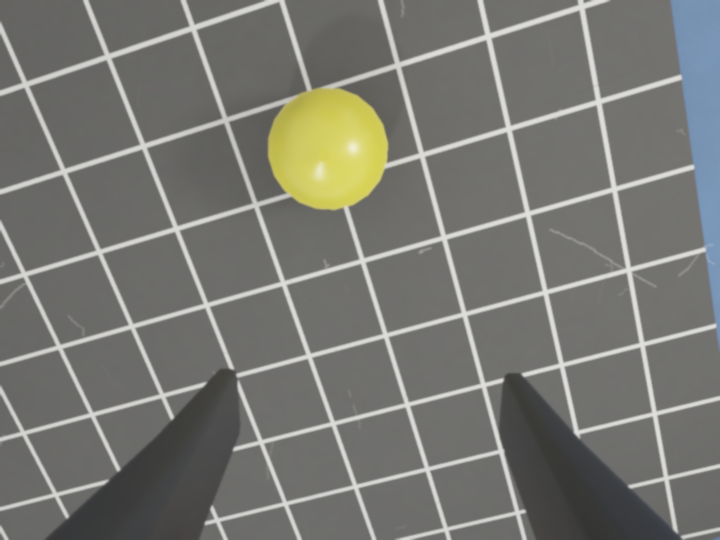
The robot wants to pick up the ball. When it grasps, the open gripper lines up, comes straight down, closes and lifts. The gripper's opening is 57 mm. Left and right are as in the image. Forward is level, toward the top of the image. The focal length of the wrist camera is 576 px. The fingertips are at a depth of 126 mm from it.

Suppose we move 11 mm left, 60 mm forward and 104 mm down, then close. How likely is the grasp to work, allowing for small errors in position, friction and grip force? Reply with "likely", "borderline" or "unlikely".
borderline
